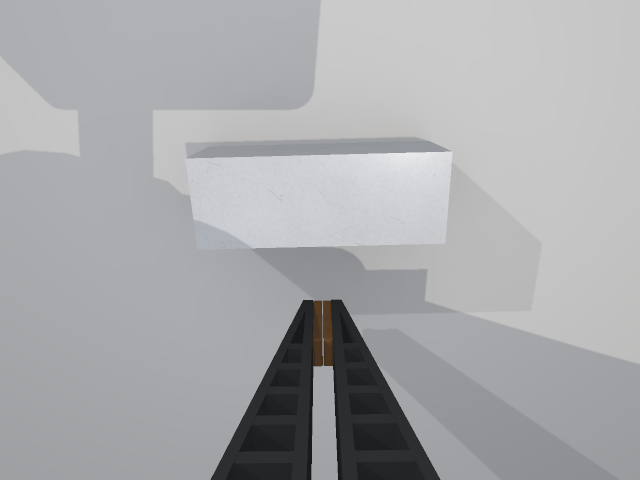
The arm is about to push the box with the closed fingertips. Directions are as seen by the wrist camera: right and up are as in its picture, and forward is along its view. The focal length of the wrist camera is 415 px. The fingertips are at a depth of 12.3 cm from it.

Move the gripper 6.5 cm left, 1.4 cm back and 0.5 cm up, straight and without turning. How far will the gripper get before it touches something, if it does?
All the way

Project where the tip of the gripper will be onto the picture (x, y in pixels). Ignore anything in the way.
[74, 300]

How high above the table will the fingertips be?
2.3 cm

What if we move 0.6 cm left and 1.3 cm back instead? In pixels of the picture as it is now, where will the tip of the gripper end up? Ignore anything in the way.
[299, 320]

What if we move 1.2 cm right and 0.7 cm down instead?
[364, 336]

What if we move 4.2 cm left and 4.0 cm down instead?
[180, 446]
